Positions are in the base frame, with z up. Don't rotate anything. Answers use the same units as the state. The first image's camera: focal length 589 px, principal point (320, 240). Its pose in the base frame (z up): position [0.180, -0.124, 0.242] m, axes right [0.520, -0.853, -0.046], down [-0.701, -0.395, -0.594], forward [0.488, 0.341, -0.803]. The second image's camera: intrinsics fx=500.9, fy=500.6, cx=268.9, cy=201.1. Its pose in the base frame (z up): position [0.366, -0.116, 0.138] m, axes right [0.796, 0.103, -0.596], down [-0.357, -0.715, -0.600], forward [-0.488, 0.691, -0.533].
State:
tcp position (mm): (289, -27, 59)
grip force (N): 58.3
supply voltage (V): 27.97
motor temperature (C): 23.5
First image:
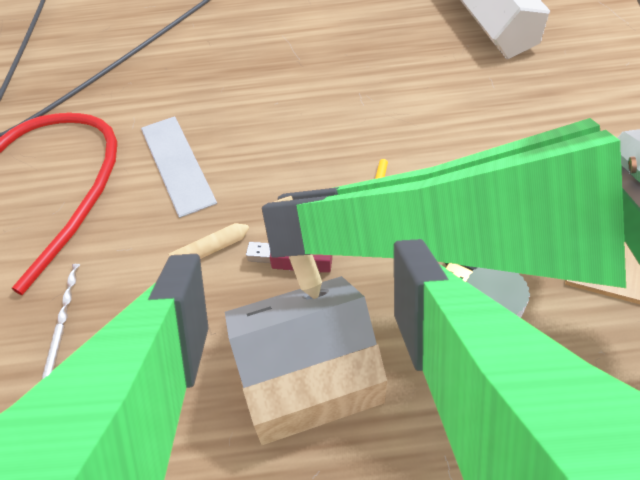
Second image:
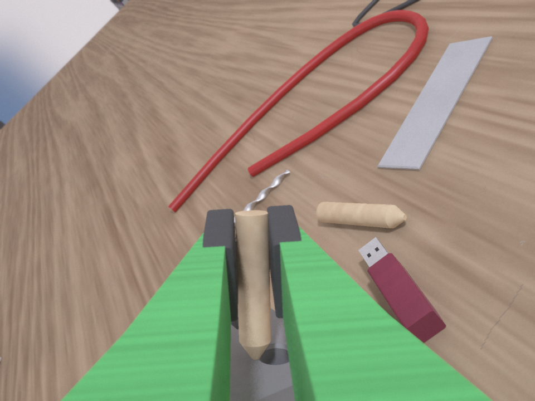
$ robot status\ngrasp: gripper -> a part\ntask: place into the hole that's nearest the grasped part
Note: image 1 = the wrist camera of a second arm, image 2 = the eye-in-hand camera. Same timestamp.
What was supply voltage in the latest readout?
27.97 V
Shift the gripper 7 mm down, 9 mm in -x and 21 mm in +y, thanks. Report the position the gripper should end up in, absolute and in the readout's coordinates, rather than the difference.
(280, -6, 52)
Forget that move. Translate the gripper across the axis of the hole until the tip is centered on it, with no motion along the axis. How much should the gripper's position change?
(4, 3, -4)
